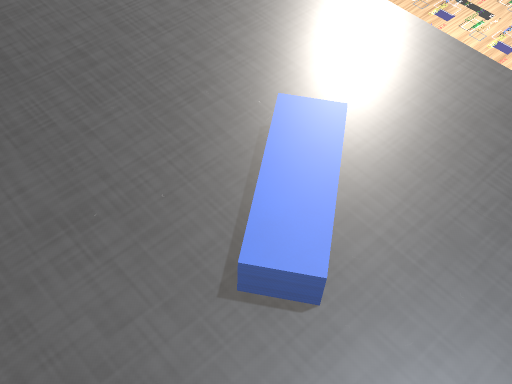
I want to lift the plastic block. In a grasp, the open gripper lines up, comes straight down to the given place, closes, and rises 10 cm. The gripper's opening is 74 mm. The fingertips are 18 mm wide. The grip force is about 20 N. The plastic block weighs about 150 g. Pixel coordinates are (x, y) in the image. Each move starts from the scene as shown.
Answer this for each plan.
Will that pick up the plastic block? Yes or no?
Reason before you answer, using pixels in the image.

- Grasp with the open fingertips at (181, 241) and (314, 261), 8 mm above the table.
Way in: a finger hits the plastic block at (319, 256).
Answer: No

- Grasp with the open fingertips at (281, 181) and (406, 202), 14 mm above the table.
Way in: a finger hits the plastic block at (284, 152).
Answer: No
